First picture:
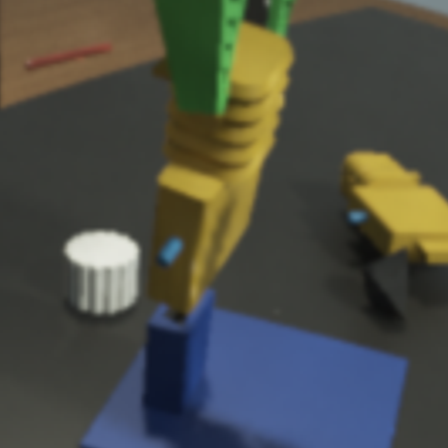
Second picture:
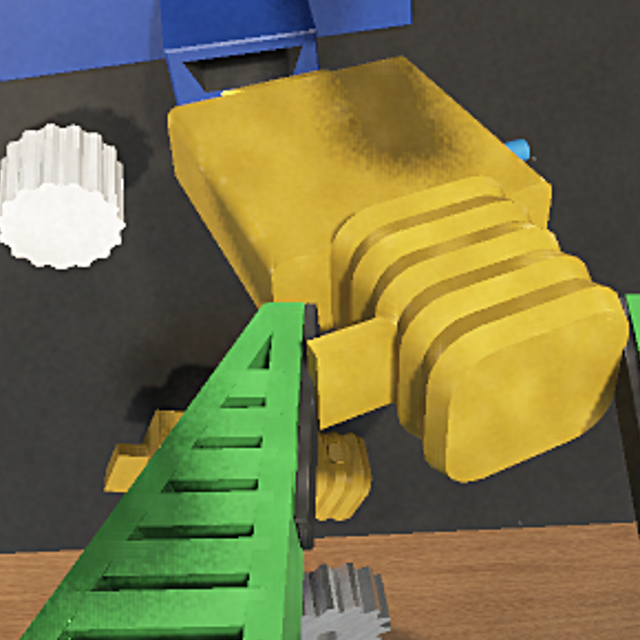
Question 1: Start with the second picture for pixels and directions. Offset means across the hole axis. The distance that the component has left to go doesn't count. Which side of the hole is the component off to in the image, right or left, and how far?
Right, 3.9 mm
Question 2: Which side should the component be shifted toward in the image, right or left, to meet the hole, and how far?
Left, 3.9 mm
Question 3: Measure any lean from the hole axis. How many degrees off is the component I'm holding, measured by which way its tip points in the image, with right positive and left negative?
-16°
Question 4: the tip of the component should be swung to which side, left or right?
right
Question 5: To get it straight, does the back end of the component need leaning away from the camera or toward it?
Away from the camera
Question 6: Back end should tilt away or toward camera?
away
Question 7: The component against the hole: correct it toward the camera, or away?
away
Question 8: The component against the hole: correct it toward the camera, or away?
away
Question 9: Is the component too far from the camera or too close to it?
Too close to the camera, by 3.8 mm.
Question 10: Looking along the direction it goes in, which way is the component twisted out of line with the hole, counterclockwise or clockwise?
It's twisted 5° clockwise out of line.
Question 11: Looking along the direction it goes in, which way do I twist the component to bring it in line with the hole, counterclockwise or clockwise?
Twist it 5° counterclockwise.
